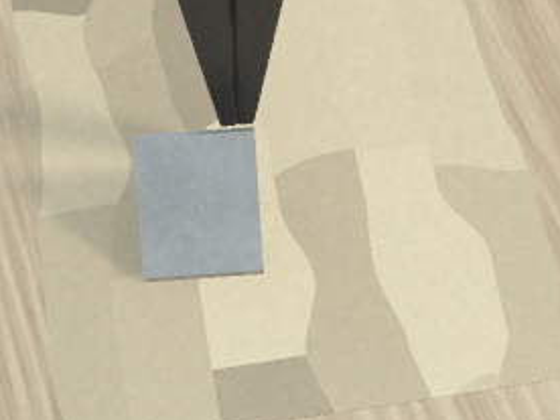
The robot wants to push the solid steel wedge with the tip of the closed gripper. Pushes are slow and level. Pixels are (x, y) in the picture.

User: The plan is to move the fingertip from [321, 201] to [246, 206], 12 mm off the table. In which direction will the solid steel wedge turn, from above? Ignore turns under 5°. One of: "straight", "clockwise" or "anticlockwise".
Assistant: straight
